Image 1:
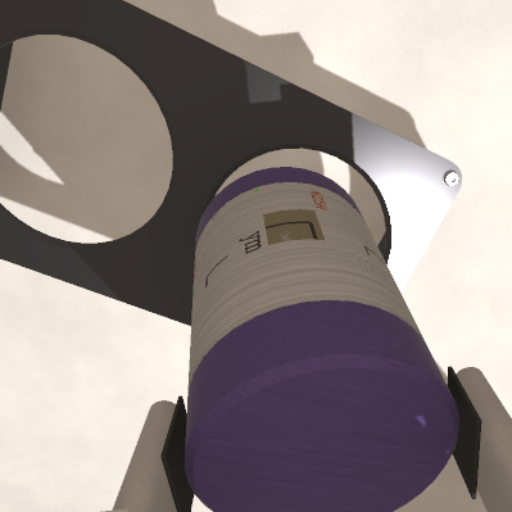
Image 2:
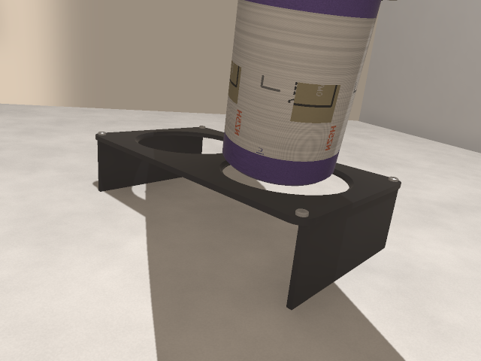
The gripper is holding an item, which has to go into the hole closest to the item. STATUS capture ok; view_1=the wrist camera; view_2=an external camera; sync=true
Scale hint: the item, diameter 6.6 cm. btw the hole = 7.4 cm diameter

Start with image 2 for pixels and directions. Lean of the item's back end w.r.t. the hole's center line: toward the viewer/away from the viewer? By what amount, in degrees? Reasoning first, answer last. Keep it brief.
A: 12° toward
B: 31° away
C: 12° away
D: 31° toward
If it were straight, the item would be seen about 77° from end-on
It's seen about 65° from end-on
Its back end leans 77 - 65 = 12° toward the viewer, so its leading end points away from the viewer
Answer: A
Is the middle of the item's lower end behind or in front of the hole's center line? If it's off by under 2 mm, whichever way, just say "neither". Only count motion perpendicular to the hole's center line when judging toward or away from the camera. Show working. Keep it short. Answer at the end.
Image 2: leading end at (277, 158), hole at (285, 172)
Image 1: leading end at (281, 246), hole at (296, 243)
Let g be the gap along the axis, d the offset away from image 2's camera, and s the offset to the right in image 2
s ≈ -5.6 mm
In image 2 it looks 7.2 mm out along the axis: 0.97 g + 0.26 d = 7.2
In image 1 it looks 0.5 mm out along the axis: 0.32 g - 0.94 d - 0.13 s = 0.5
Solving: g = 6.7 mm, d = 2.5 mm
Answer: behind
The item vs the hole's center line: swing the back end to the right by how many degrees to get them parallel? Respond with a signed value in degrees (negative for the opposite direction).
-3
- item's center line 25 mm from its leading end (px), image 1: (289, 281)
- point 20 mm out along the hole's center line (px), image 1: (298, 261)
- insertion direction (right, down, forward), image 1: [-0.06, -0.44, 0.89]
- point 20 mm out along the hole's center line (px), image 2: (290, 138)
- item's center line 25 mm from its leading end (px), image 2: (285, 118)
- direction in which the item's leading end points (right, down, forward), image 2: [-0.12, 0.86, 0.49]
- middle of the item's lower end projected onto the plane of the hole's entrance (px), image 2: (276, 169)
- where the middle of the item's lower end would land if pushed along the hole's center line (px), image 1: (281, 240)
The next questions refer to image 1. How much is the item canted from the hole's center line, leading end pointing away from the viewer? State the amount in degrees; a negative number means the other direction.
-11
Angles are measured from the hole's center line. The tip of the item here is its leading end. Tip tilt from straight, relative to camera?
11° toward the camera.
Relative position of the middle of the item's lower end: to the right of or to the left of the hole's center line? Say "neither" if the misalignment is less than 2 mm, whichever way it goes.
left
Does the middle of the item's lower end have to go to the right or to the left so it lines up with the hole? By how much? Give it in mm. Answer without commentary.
5.9 mm right
